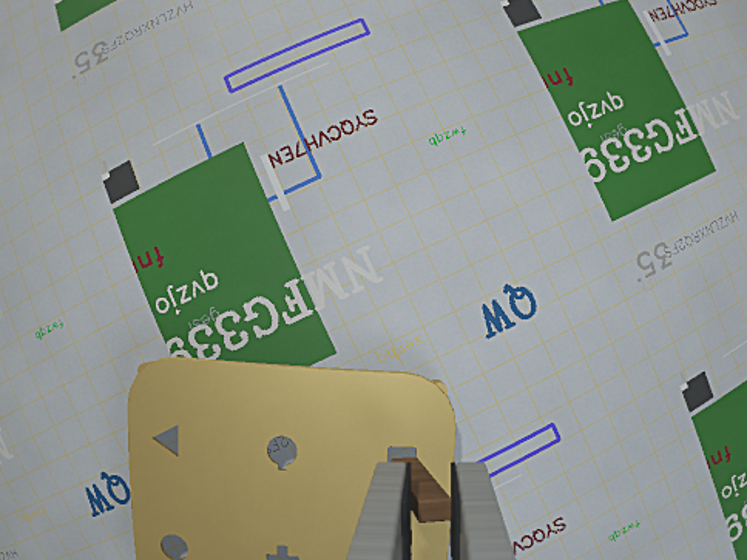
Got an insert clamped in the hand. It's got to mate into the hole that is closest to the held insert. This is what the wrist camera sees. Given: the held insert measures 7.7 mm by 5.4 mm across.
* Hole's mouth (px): [401, 457]
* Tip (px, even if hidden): [404, 466]
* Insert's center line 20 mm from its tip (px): [417, 486]
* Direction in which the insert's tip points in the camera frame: [-0.22, 0.05, 0.97]
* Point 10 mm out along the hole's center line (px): [403, 466]
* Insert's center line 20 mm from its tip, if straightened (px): [409, 487]
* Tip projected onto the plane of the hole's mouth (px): [402, 458]

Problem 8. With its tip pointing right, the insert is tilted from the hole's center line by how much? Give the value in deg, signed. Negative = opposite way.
-7

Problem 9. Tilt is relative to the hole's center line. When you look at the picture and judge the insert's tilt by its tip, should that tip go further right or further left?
The tip should go further right.

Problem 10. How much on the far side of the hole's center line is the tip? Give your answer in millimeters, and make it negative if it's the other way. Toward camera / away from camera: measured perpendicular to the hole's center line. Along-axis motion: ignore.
0.3

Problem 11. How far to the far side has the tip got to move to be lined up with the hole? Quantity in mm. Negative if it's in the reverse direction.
-0.3

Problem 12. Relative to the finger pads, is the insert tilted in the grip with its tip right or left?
Left

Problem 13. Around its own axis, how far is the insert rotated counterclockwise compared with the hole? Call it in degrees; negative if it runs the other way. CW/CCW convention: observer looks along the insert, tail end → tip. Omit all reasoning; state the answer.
3
